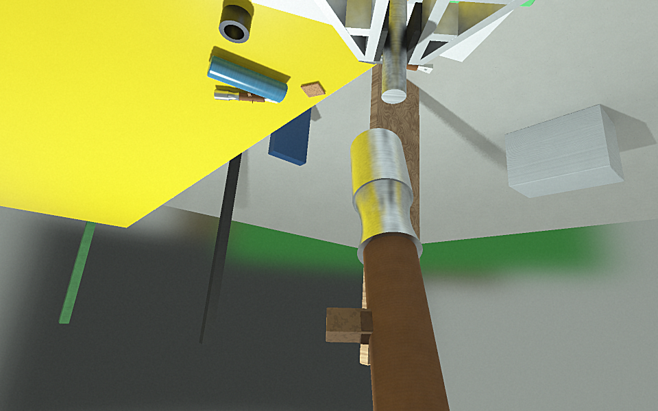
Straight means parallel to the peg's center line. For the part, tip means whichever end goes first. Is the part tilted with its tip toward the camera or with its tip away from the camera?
It's tilted 27° with its tip away from the camera.
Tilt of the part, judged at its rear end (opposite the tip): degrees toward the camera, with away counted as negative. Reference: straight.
27°
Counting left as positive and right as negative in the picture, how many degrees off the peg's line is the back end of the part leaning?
-6°
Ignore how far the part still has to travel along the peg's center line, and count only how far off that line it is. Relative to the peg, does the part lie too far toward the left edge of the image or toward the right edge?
It lies too far toward the left edge.
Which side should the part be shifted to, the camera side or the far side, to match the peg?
The far side, 2 mm.
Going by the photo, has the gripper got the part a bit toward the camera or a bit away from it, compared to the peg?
A bit toward the camera, 2 mm.
